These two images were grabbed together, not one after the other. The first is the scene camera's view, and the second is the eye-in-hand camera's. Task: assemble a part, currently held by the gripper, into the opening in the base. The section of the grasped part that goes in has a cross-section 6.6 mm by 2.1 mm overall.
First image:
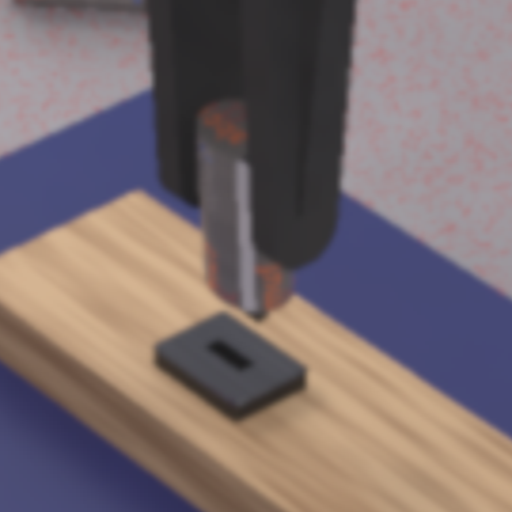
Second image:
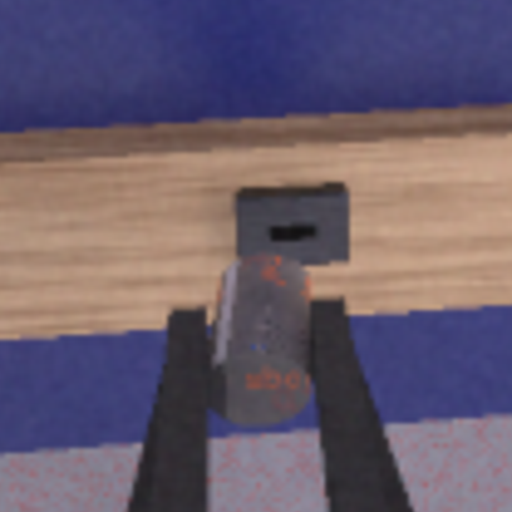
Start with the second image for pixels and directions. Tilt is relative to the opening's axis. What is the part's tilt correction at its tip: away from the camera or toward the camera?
The tip needs 7° toward the camera.
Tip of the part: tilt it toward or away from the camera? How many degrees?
Toward, 7°
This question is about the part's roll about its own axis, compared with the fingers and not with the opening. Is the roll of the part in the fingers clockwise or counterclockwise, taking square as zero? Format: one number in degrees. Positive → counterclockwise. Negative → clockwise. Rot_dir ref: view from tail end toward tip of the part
0
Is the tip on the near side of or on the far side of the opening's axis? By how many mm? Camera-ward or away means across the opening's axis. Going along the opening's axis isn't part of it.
Near side, 0.6 mm
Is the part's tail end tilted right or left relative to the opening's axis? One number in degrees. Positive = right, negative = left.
-4
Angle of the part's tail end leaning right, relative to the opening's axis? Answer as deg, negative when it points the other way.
-4
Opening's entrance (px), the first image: (230, 355)
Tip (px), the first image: (250, 312)
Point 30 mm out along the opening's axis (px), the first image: (231, 159)
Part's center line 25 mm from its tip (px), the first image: (244, 162)
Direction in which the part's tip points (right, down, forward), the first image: [0.12, 0.69, 0.71]
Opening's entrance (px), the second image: (293, 232)
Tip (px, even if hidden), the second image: (266, 268)
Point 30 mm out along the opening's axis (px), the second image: (307, 363)
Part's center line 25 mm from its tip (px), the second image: (258, 366)
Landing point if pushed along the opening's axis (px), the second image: (264, 232)
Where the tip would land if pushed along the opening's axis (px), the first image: (249, 371)
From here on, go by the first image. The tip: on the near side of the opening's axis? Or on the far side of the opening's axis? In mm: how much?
Near side, 3.5 mm
